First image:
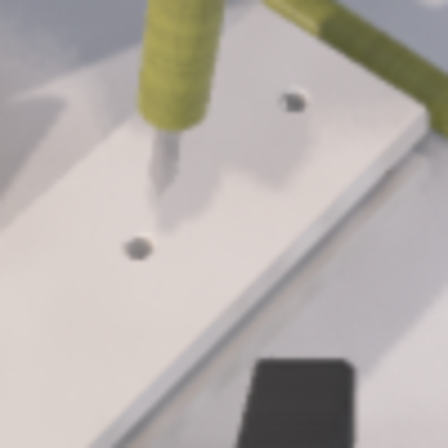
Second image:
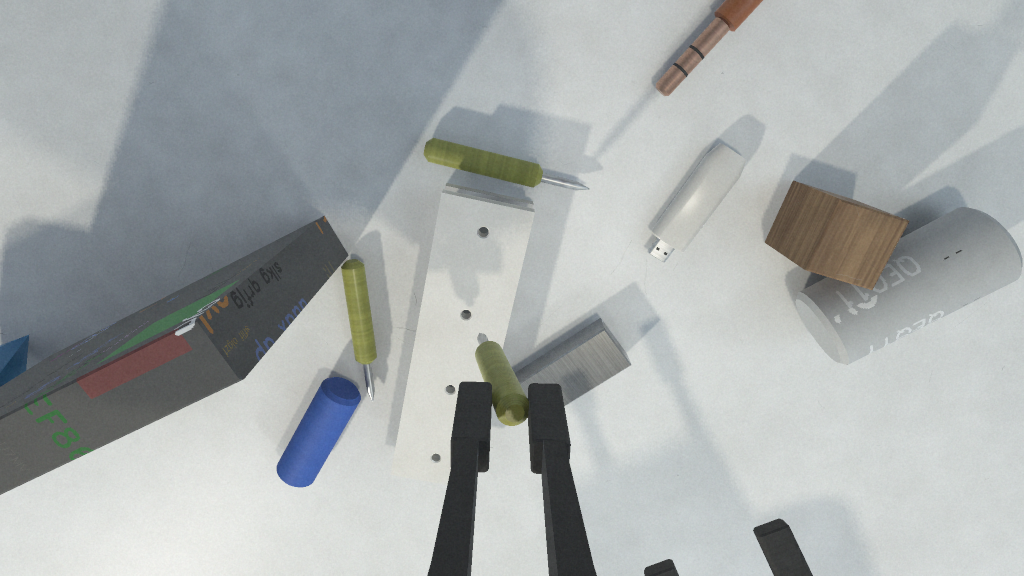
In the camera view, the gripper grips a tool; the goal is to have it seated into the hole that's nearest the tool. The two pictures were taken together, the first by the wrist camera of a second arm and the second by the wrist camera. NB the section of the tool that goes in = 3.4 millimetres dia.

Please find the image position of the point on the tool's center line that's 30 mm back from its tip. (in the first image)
(179, 54)
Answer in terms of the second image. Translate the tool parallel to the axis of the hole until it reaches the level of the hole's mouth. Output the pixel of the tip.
(481, 315)
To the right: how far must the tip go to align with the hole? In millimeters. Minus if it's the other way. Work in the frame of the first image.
-4.1
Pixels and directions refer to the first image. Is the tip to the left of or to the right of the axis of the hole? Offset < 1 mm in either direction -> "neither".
right
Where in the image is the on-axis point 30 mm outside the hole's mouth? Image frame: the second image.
(460, 351)
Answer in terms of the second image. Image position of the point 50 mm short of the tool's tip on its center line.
(506, 393)
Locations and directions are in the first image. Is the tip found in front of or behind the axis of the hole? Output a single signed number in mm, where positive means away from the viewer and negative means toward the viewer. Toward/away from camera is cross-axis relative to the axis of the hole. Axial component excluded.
-4.1
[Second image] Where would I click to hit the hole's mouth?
(466, 314)
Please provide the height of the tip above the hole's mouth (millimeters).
16.2 mm
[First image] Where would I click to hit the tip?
(159, 196)
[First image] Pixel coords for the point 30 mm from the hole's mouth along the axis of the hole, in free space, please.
(105, 116)
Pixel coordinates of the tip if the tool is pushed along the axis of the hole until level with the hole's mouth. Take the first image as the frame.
(175, 262)
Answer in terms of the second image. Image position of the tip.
(479, 333)
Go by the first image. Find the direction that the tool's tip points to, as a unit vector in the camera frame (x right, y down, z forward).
[-0.22, 0.62, 0.75]
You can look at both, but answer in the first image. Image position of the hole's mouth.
(139, 246)
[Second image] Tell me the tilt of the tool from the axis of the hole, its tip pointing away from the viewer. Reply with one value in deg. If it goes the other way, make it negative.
+7
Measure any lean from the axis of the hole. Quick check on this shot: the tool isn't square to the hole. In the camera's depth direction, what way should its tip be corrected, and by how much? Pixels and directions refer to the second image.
Toward the camera, 7°
